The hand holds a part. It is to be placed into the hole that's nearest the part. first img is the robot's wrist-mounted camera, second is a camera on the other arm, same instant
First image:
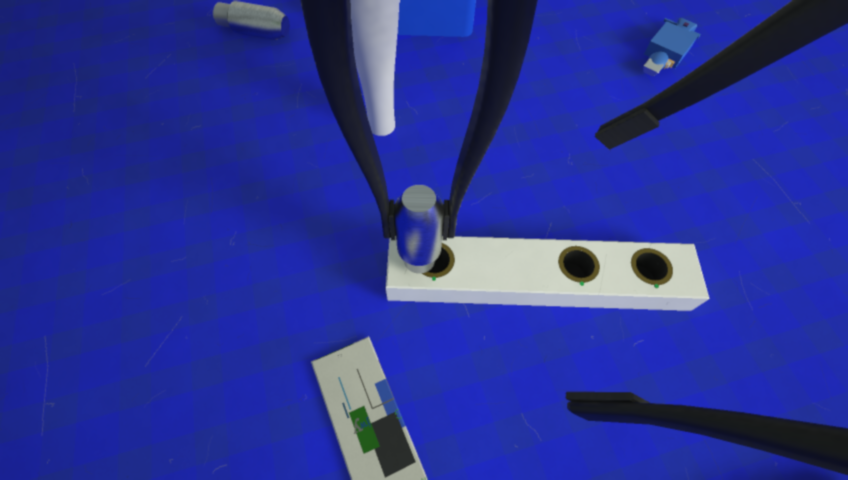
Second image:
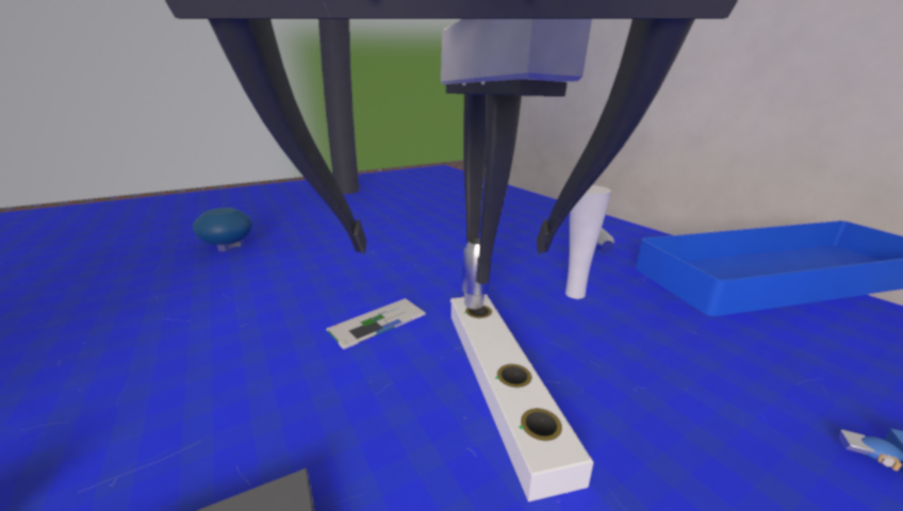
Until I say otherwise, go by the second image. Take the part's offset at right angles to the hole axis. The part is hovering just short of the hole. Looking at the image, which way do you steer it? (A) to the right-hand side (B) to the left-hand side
A
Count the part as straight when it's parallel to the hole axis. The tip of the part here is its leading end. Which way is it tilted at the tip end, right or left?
left
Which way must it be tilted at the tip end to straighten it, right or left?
right
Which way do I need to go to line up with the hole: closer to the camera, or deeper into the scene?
Closer to the camera.
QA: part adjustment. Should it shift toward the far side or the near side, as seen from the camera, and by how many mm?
Near side, 6.2 mm
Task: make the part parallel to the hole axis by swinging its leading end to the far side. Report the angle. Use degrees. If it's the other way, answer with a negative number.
1
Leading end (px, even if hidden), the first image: [419, 261]
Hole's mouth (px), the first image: [434, 259]
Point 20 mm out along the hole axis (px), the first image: [435, 238]
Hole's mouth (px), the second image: [478, 311]
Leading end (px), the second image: [473, 305]
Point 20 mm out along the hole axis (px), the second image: [479, 285]
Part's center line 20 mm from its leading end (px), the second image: [475, 281]
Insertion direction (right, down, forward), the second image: [0.00, 0.92, 0.40]
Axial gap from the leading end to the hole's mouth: 0.3 mm
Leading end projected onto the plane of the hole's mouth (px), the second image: [473, 306]
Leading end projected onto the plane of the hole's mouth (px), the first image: [419, 262]
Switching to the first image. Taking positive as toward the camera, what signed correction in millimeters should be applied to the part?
-1.8 mm
